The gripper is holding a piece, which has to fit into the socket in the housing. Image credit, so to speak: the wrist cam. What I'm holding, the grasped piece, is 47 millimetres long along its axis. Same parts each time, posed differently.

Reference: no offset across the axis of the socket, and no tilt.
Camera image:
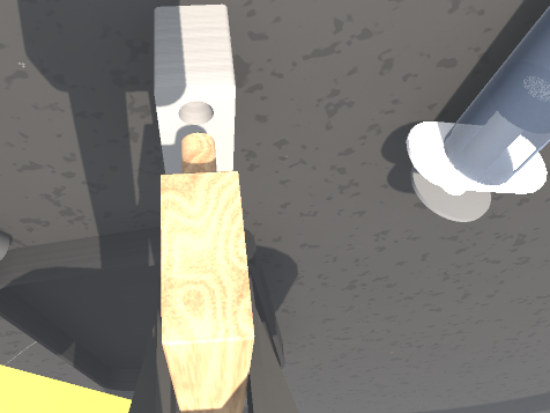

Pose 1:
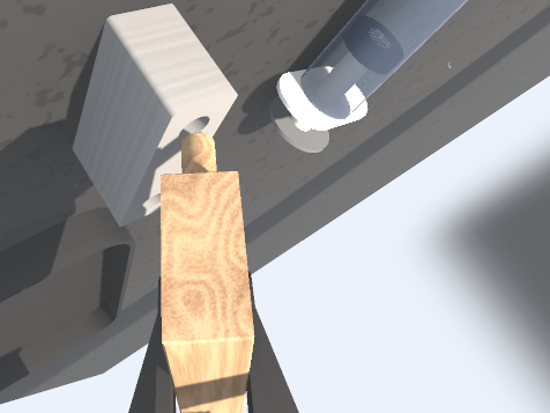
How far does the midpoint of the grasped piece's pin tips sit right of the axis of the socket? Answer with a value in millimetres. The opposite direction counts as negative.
3.3
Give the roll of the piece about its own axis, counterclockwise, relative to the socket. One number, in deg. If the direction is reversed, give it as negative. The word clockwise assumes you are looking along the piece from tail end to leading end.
19.4
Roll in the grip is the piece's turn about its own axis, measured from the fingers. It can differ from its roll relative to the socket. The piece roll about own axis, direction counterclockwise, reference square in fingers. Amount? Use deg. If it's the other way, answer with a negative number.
0.0
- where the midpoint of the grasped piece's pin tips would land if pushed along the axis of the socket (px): x=185, y=163

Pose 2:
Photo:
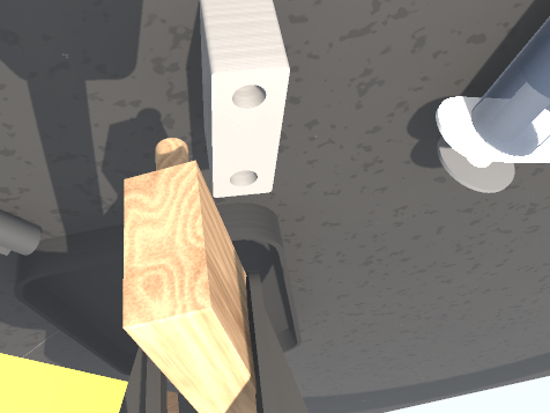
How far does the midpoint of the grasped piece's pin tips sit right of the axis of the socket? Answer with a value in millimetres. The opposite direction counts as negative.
-14.8
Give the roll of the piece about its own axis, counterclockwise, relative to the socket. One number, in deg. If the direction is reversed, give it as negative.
14.3
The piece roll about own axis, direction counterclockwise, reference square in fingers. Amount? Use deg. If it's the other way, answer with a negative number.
14.7
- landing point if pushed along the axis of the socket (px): x=189, y=153

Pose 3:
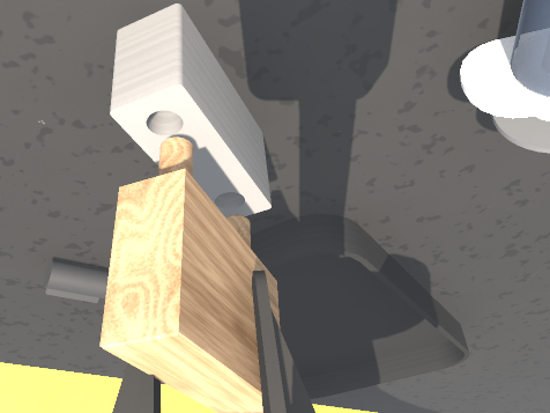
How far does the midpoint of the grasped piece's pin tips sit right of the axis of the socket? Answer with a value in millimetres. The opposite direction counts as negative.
1.9
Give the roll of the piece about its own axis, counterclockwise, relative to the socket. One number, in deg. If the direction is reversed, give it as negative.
-1.5
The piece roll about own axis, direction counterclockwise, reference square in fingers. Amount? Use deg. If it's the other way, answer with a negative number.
24.1
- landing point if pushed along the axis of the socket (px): x=208, y=177

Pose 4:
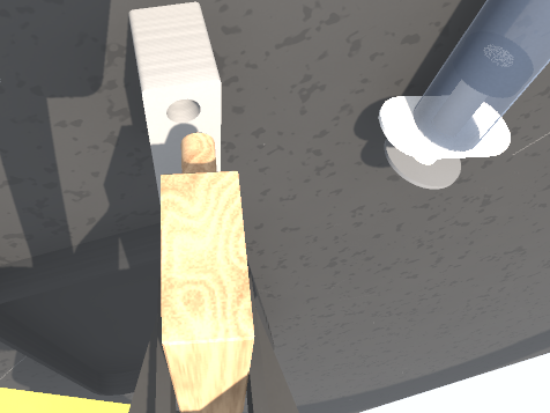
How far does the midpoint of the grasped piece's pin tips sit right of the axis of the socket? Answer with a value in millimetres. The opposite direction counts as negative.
1.6
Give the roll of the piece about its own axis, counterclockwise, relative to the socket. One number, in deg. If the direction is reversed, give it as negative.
0.0
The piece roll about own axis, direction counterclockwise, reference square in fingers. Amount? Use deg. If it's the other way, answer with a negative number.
0.0
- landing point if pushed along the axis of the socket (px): x=192, y=150

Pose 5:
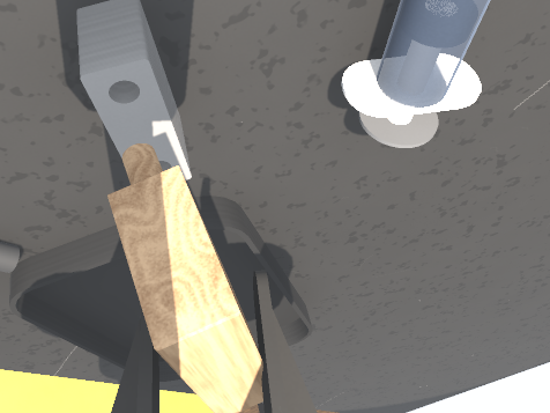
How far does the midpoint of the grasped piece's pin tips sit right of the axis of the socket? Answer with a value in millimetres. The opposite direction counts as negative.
2.0
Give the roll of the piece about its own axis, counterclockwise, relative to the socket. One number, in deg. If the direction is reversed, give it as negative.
1.5
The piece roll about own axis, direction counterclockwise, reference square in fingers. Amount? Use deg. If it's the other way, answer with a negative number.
11.9
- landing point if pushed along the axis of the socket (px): x=147, y=114

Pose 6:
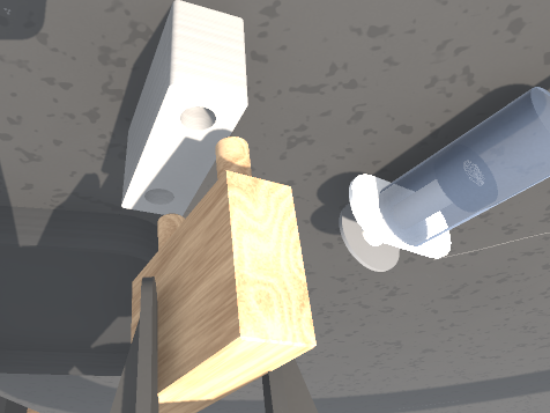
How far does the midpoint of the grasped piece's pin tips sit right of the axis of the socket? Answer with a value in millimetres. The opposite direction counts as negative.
5.4
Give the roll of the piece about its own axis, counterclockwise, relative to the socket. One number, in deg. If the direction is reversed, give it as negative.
-7.2
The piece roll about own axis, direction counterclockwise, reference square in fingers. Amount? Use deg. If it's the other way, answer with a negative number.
-27.1
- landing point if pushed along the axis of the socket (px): x=199, y=166
